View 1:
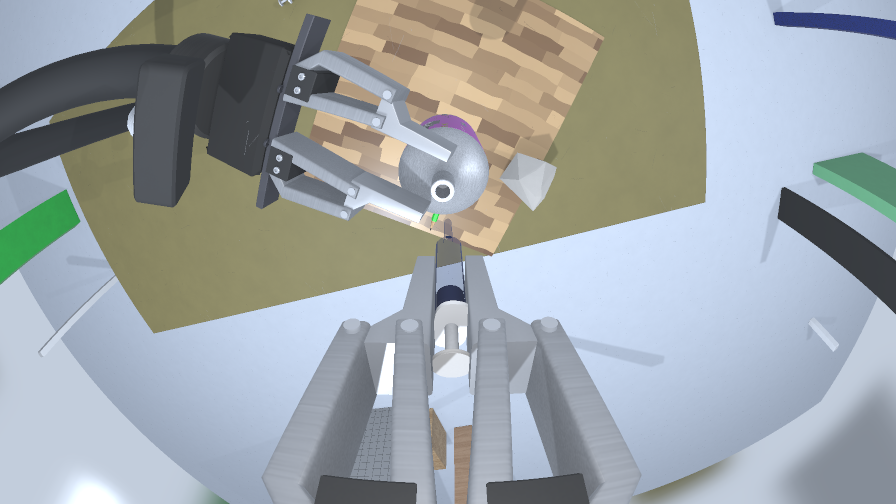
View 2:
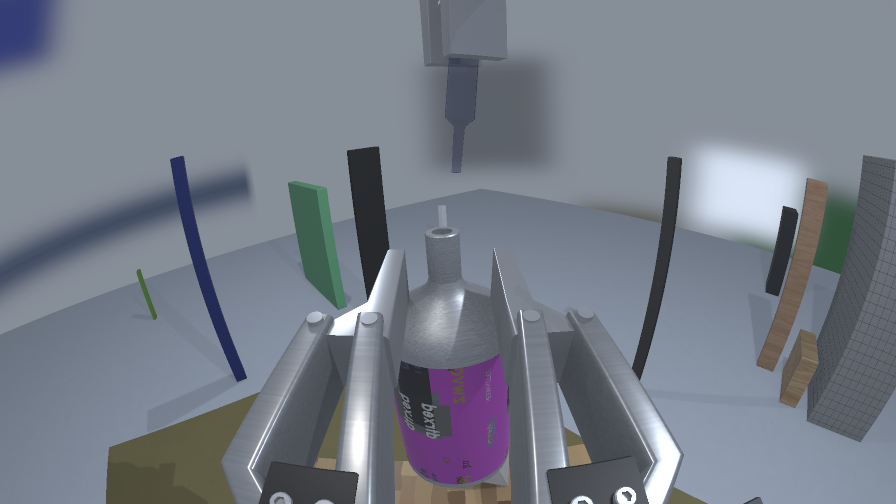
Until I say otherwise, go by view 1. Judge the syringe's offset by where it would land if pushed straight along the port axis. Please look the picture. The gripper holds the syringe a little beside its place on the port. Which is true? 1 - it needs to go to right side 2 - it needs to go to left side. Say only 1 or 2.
2
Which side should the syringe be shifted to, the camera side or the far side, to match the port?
The camera side, 8.0 mm.
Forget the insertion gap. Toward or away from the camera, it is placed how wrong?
Too far away from the camera
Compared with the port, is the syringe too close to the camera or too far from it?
Too far
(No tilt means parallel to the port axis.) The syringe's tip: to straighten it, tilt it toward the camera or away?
Away, by 8°.
